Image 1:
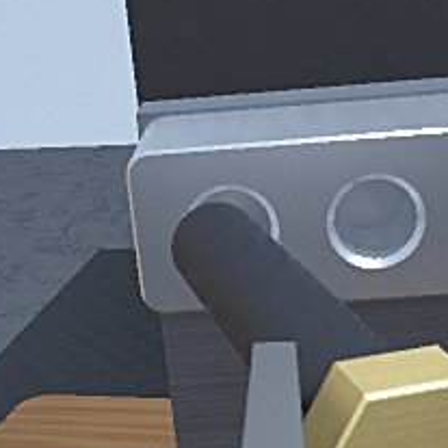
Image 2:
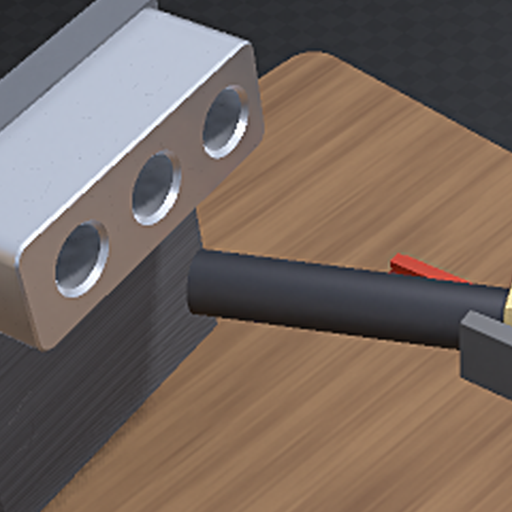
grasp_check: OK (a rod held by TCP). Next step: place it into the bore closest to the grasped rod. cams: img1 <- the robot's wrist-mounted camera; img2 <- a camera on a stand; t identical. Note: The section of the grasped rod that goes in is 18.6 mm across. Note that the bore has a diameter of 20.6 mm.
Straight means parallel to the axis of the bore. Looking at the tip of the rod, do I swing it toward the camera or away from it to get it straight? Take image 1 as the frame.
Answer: Toward
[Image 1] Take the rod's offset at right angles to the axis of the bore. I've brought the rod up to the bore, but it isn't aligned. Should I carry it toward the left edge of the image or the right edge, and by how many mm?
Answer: The right edge, 3 mm
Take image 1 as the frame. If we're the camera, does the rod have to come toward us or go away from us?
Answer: away from us
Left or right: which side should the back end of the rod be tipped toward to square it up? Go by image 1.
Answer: Left
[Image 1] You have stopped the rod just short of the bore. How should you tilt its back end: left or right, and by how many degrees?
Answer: Left, 18°
